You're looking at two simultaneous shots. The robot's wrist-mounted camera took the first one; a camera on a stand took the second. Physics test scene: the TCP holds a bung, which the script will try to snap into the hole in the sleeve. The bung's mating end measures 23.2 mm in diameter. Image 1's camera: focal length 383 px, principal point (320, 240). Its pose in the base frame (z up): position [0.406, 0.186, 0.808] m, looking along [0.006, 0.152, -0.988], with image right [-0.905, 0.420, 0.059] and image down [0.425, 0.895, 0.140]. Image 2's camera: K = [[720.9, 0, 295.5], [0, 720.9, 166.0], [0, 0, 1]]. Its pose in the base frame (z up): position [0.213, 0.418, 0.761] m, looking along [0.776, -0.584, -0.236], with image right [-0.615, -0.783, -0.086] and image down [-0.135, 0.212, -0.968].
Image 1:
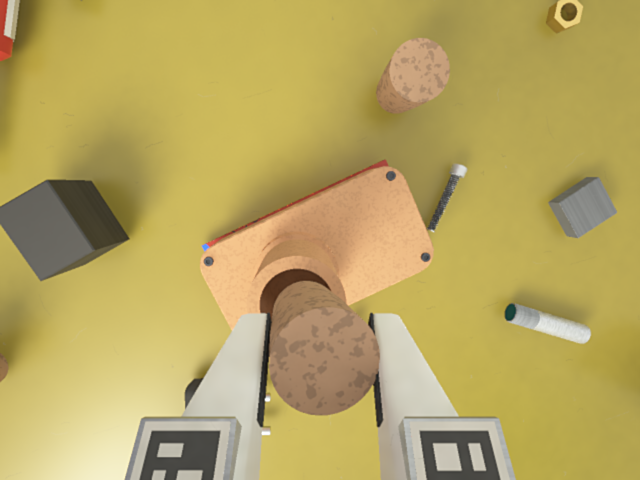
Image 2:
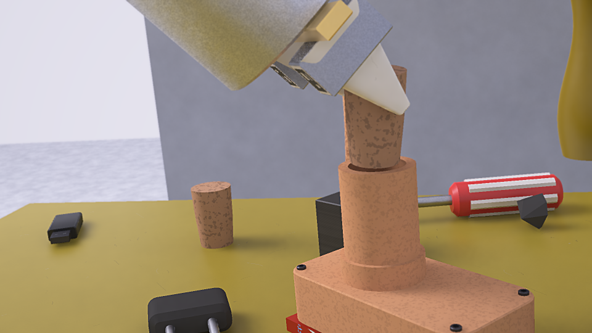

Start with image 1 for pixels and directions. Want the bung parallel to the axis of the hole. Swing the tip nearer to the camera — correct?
yes

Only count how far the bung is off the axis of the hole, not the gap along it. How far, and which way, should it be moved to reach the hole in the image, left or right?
3 mm left

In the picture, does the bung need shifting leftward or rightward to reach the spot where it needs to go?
It needs shifting leftward.

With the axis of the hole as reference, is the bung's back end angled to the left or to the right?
right

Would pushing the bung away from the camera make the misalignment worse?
Yes

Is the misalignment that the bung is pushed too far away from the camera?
Yes
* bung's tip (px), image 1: (305, 312)
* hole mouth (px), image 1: (296, 305)
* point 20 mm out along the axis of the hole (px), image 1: (296, 328)
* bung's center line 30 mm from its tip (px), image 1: (320, 350)
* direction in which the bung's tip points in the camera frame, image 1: [-0.16, -0.11, 0.98]
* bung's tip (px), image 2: (374, 160)
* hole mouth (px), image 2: (376, 164)
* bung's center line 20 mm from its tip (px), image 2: (374, 112)
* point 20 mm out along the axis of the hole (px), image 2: (373, 116)
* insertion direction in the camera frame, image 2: [0.09, 0.97, 0.24]
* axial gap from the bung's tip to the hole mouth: 3 mm
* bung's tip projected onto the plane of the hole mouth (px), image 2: (375, 166)
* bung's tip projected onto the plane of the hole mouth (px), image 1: (305, 310)

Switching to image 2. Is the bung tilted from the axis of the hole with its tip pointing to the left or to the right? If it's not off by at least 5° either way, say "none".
none

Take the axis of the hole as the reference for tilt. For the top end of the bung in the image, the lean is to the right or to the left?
right

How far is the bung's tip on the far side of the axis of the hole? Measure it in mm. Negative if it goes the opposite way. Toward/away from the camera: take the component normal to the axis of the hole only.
-3
